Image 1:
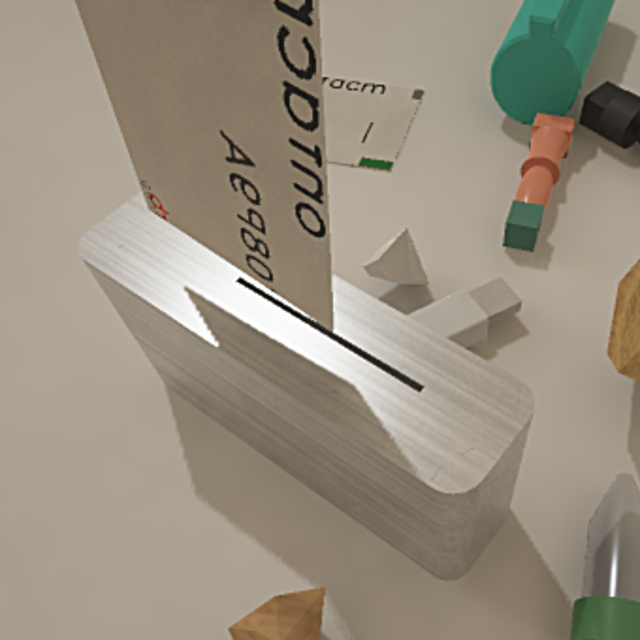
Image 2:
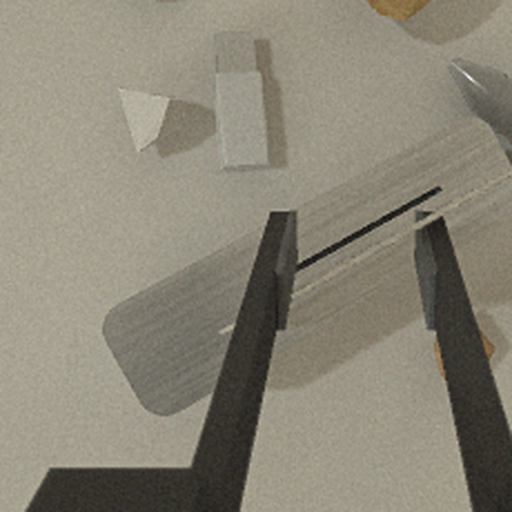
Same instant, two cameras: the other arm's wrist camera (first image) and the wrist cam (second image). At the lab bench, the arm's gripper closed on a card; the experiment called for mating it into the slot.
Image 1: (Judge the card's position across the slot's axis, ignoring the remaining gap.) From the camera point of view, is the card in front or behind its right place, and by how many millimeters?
Behind, 13.4 mm
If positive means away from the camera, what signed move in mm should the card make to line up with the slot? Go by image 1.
-13.4 mm
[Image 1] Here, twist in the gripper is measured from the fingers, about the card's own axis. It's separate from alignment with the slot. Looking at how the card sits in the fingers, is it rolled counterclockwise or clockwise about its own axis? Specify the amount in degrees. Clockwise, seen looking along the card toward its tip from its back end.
31 deg counterclockwise
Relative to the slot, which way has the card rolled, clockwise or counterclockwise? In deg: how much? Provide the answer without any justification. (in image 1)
0 deg
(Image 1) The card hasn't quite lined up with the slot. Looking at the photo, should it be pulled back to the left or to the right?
It should be pulled back to the right.
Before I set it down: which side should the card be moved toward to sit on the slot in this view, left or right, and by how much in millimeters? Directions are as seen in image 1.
Right, 14.0 millimeters
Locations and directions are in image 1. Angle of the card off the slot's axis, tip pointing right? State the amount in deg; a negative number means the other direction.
-6
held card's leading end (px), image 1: (237, 267)
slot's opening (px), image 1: (324, 331)
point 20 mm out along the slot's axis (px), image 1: (308, 265)
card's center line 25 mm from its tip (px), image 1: (214, 166)
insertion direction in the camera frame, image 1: [0.03, 0.48, 0.88]
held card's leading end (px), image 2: (313, 280)
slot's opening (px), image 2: (358, 234)
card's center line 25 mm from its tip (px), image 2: (339, 266)
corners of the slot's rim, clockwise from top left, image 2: (269, 279), (438, 185), (441, 191), (273, 285)
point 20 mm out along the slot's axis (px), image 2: (377, 228)
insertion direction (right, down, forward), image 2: [-0.24, 0.06, 0.97]
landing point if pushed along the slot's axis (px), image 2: (305, 280)
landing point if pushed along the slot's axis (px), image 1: (251, 304)
